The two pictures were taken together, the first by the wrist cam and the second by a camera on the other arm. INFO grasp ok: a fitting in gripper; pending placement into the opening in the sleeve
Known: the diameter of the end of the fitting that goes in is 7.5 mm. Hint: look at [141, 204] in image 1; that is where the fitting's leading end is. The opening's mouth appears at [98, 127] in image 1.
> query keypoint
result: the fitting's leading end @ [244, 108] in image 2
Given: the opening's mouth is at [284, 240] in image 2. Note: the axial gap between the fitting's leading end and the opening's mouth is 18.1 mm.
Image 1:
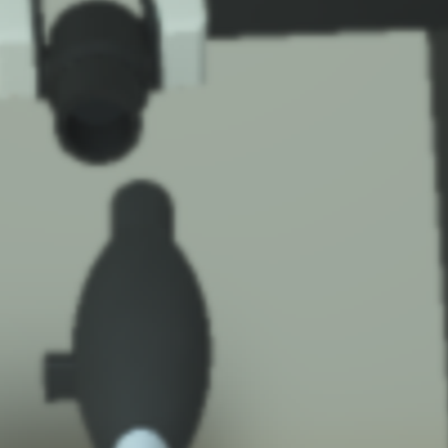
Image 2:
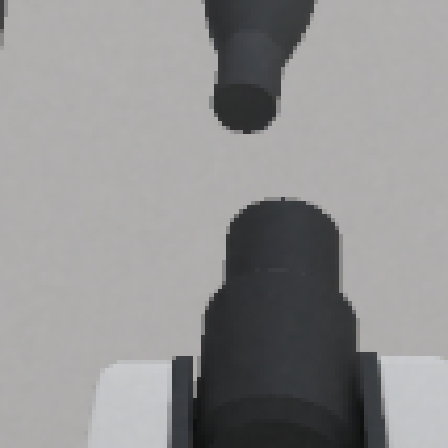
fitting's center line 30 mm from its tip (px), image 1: [141, 383]
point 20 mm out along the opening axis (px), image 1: [99, 218]
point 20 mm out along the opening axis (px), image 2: [289, 99]
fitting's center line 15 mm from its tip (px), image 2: [255, 21]
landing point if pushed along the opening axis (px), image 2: [234, 237]
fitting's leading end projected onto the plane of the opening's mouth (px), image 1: [137, 123]
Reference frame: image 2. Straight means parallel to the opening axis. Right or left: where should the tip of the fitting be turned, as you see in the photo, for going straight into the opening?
right
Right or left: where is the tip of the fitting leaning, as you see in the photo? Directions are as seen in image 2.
left
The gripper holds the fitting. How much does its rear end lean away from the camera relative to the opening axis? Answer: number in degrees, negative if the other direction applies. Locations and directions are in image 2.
+1
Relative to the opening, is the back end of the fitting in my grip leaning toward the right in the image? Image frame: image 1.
No
